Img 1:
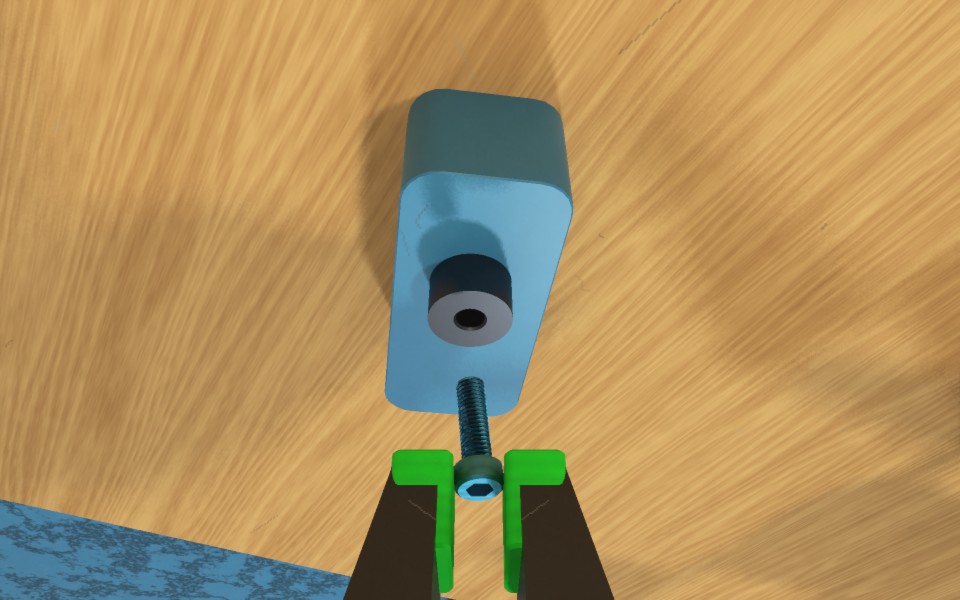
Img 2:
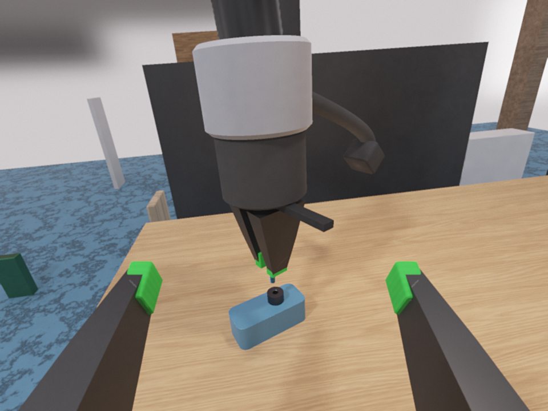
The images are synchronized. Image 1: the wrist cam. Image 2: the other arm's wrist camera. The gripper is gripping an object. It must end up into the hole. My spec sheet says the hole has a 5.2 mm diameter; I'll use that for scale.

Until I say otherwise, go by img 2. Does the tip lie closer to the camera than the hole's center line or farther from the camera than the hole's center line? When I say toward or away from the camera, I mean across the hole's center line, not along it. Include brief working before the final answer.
Img 2: tip at [272, 281], hole at [275, 292]
Img 1: tip at [470, 384], hole at [470, 319]
Let g be the gap along the axis, d the offset away from img 2's camera, and s the offset to the right in img 2
s ≈ -1.6 mm
In img 2 it looks 9.1 mm out along the axis: 0.76 g + 0.65 d = 9.1
In img 1 it looks 11.1 mm out along the axis: 0.75 g - 0.36 d - 0.55 s = 11.1
Solving: g = 13.0 mm, d = -1.2 mm
Final answer: closer
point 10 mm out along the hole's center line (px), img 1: [469, 363]
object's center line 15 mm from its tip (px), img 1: [477, 460]
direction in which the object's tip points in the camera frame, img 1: [-0.08, -0.73, 0.68]
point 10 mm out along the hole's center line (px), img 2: [274, 283]
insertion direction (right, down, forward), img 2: [0.07, 0.91, 0.41]
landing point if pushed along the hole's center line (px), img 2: [273, 293]
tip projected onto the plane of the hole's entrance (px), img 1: [470, 327]

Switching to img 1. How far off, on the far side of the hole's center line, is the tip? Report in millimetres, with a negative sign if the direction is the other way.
+2.0
